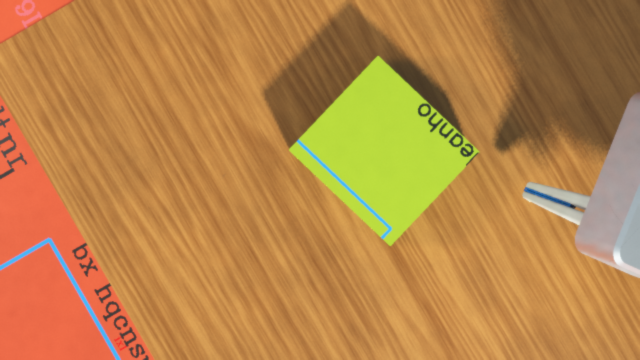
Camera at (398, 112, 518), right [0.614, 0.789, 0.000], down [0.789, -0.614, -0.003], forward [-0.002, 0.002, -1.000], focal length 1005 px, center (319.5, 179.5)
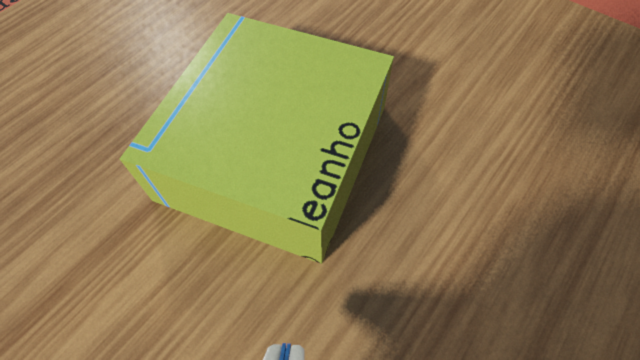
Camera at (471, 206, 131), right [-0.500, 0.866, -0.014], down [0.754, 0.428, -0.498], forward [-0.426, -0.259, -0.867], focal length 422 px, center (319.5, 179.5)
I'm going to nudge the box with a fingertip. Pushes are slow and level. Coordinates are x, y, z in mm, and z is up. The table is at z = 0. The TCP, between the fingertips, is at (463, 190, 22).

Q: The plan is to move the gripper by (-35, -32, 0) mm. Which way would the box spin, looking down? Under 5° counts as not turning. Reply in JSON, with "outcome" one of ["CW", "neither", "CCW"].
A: {"outcome": "neither"}
